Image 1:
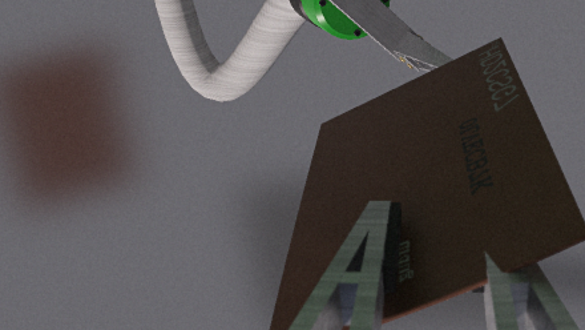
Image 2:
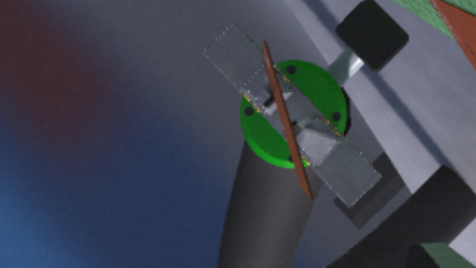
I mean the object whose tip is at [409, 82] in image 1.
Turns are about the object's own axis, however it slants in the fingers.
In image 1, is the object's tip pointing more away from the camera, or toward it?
Away
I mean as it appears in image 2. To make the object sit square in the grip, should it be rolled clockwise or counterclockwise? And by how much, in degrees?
27° counterclockwise
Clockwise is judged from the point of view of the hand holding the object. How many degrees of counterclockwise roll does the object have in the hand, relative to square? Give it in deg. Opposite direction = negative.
27
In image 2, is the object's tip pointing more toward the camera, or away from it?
Toward
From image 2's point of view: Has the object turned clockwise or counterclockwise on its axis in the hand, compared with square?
Clockwise
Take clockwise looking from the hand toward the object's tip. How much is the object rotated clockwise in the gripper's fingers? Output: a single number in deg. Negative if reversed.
-27
